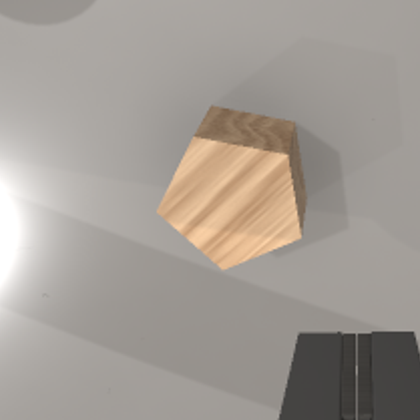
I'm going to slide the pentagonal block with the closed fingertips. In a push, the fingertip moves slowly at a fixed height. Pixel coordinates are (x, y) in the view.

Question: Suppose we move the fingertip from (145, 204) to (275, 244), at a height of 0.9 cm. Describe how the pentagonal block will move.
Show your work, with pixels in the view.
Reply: In the view, it goes mostly right.
The center of mass is at (239, 184). Projected to the push's height, it's at (243, 174).
The push's line passes below the center of mass.
Pushing right, below the center of mass, turns it counterclockwise.
Answer: It slides, and turns counterclockwise by about 25° (seen from above).
